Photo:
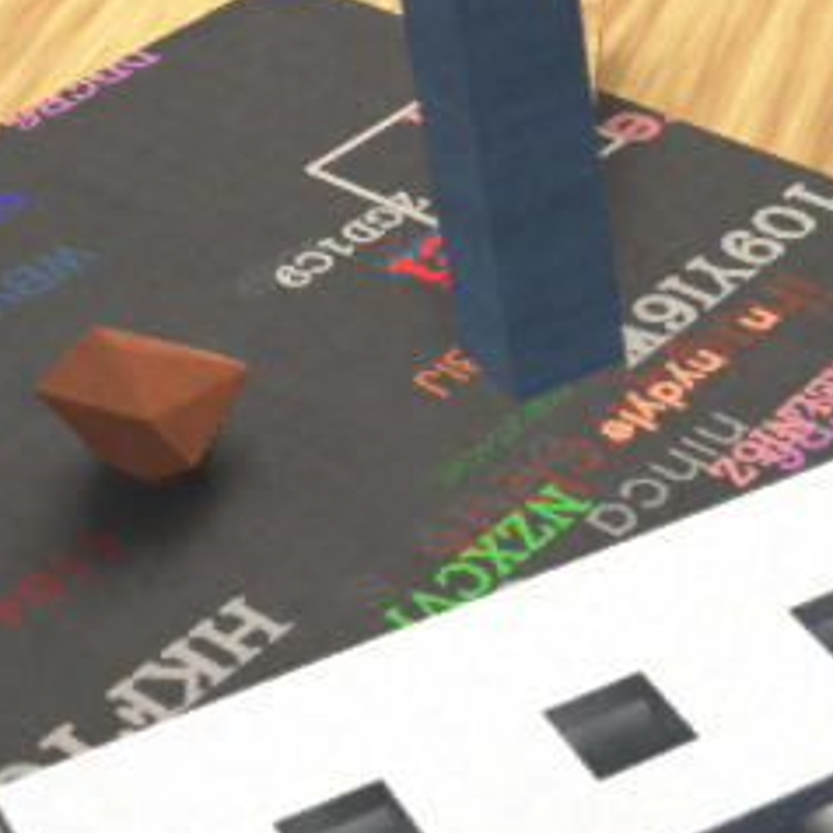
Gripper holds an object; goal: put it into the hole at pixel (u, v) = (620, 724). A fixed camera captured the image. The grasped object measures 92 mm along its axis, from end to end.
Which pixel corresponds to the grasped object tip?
x=542, y=355
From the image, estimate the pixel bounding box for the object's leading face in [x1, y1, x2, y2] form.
[459, 307, 627, 405]
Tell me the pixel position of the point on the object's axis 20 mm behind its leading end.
x=519, y=200
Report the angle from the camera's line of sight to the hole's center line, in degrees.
46.7
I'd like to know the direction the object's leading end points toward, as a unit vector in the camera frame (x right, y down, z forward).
[0.10, 0.83, 0.55]
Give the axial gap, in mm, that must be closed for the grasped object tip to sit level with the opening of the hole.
43.6 mm
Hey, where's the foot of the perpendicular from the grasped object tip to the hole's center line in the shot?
x=612, y=426
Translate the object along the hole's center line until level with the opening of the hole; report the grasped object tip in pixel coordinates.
x=556, y=648
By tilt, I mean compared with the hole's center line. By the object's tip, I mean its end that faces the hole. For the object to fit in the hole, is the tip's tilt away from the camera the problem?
No
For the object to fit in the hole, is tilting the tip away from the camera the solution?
Yes
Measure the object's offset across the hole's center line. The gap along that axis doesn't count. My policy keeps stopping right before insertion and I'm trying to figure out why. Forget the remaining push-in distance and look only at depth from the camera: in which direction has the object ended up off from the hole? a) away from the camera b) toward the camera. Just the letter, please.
a
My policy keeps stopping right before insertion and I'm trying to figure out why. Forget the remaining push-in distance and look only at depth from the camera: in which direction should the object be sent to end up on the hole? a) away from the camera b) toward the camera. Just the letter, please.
b
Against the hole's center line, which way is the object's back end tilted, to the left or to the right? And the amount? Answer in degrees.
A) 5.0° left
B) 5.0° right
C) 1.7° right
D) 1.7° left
A
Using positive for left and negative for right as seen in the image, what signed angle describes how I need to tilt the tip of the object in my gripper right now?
5.0°
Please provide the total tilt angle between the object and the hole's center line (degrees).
5.5
